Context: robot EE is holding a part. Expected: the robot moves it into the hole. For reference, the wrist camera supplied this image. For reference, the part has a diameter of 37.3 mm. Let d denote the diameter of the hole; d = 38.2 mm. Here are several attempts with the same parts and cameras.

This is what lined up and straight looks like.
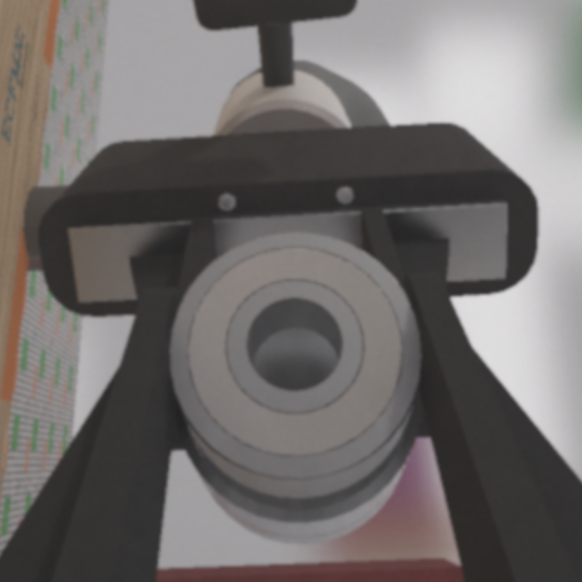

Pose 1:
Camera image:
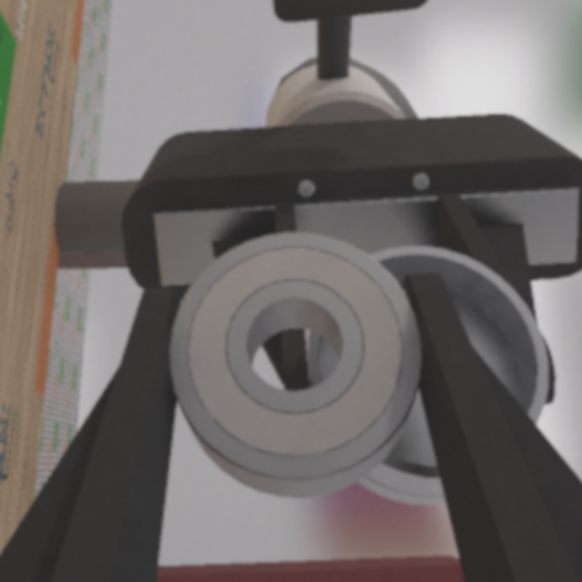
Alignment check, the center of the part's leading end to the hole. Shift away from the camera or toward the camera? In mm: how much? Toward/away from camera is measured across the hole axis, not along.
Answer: Away, 11.9 mm
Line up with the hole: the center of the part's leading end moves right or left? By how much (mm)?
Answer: Right, 20.8 mm
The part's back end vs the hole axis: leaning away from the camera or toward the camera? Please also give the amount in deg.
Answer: 0.0°
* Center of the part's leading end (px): (296, 370)

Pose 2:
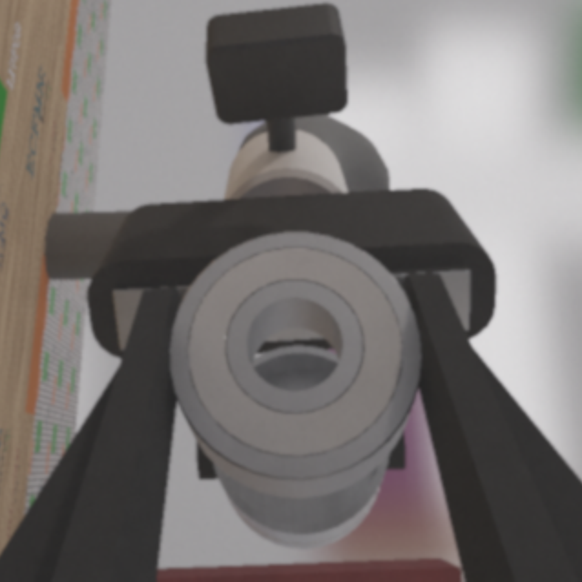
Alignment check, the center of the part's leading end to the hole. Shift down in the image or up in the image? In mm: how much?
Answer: Up, 5.8 mm
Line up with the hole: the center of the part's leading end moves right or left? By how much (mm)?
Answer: Left, 0.3 mm
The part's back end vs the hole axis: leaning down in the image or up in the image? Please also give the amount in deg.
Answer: 0.0°
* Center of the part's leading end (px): (296, 370)

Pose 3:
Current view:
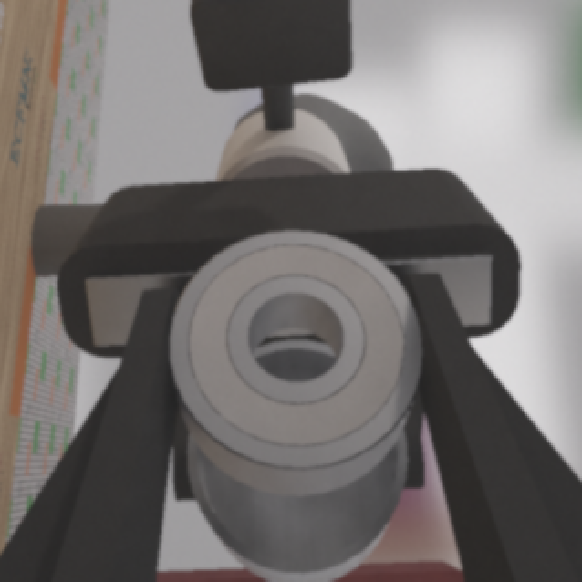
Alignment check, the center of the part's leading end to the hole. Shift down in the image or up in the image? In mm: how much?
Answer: Down, 4.0 mm
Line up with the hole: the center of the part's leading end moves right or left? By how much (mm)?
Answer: Left, 0.3 mm
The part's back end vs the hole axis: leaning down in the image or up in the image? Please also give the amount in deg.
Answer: Up, 4.5°
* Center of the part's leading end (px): (293, 369)

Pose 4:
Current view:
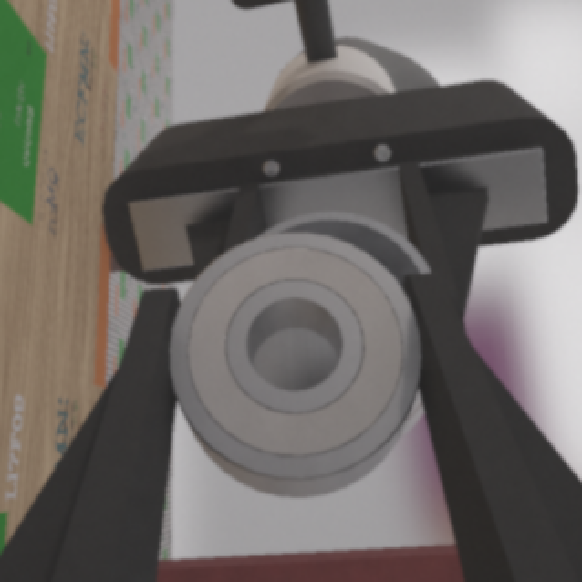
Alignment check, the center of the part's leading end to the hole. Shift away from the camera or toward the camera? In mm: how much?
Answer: Away, 12.7 mm
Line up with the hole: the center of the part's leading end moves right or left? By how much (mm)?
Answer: Right, 8.2 mm
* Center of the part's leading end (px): (296, 370)

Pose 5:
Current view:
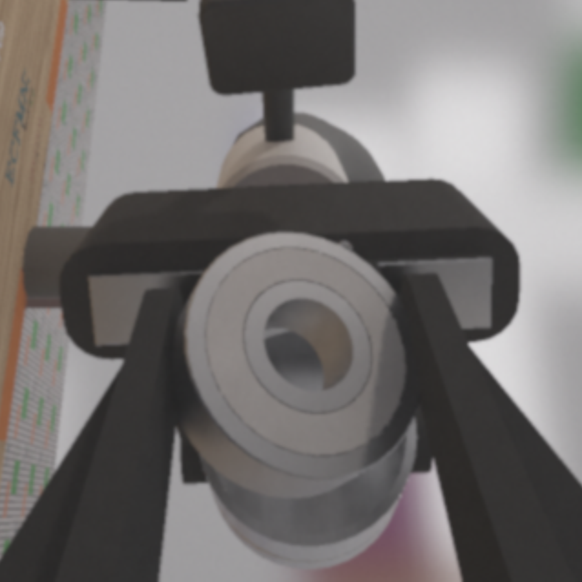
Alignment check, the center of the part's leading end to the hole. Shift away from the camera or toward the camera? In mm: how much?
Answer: Away, 1.1 mm
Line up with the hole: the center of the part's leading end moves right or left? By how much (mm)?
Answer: Right, 4.1 mm
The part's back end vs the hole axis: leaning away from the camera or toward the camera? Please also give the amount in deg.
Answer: Toward, 1.7°
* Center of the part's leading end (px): (282, 370)

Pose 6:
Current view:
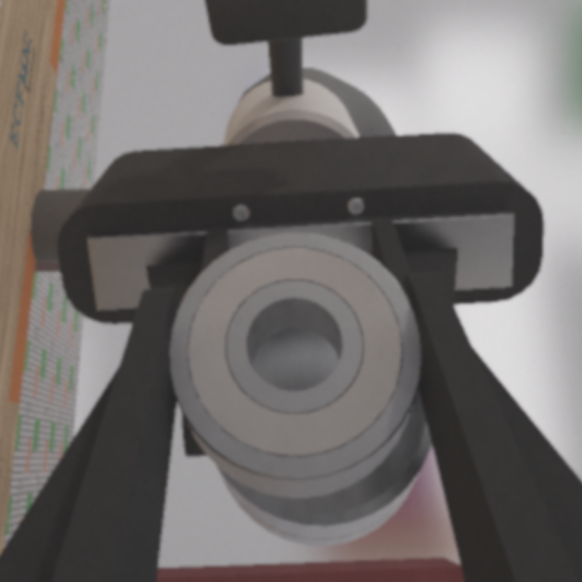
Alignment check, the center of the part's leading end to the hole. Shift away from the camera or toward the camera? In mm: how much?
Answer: Away, 0.7 mm
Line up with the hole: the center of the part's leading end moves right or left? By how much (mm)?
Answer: Right, 3.4 mm
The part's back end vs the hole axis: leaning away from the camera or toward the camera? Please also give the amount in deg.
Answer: 0.0°
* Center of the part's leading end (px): (296, 370)

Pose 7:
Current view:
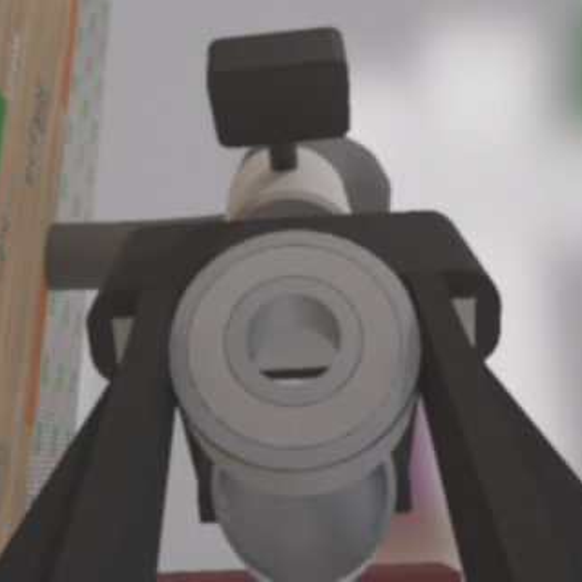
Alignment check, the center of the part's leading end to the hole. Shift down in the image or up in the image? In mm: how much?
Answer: Down, 3.5 mm
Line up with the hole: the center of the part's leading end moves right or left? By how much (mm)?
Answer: Right, 0.1 mm
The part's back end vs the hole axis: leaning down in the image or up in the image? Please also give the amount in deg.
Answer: Up, 3.4°
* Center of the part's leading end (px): (297, 369)
